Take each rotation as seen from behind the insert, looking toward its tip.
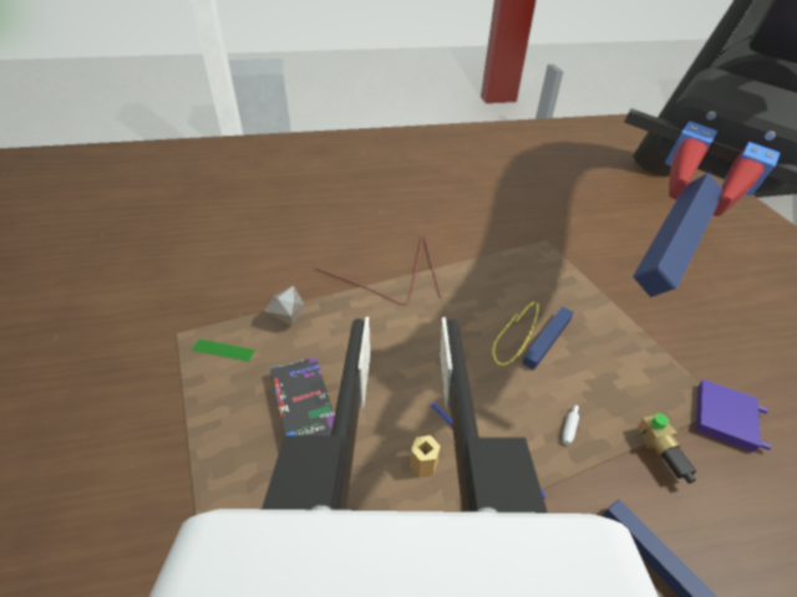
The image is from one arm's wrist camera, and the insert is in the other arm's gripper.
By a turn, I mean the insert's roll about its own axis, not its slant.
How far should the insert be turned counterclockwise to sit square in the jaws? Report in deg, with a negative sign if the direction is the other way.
-29
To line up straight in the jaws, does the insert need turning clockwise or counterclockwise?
clockwise
